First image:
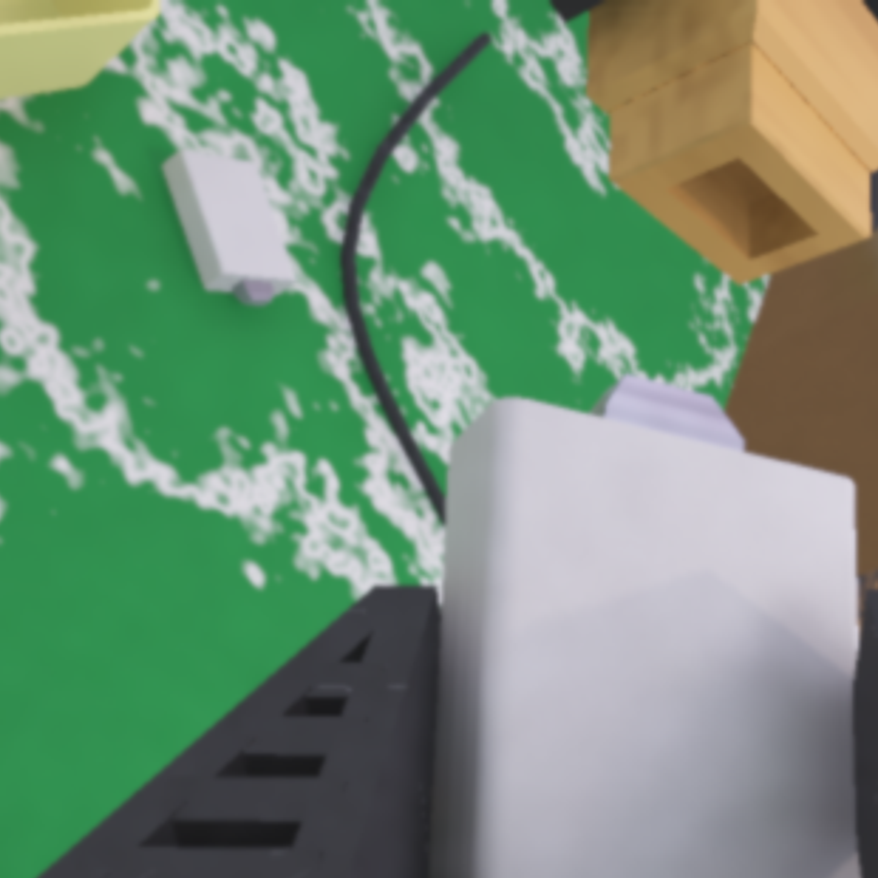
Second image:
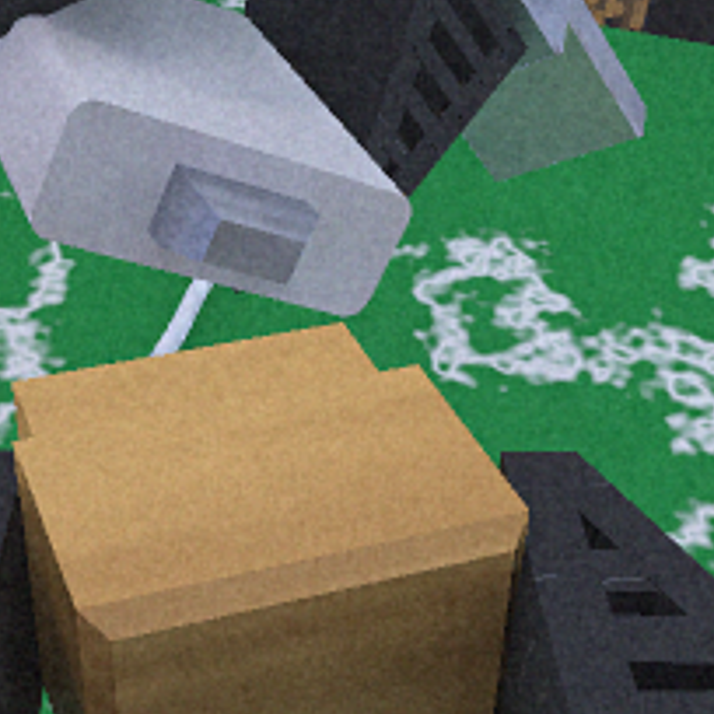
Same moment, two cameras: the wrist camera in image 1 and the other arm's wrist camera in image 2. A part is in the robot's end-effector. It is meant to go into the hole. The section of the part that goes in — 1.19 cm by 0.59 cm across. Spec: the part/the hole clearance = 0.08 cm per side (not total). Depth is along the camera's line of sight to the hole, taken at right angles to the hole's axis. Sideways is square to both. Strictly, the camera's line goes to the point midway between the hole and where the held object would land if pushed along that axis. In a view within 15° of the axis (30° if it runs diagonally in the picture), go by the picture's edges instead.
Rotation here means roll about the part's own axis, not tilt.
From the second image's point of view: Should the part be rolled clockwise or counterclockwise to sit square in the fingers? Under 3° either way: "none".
Clockwise
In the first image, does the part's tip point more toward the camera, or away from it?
Away
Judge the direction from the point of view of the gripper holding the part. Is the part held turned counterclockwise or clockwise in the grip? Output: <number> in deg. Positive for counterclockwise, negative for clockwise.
-28.5
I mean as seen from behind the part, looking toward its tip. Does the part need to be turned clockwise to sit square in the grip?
No
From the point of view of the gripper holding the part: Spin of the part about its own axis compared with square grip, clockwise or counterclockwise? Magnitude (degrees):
28.5° clockwise
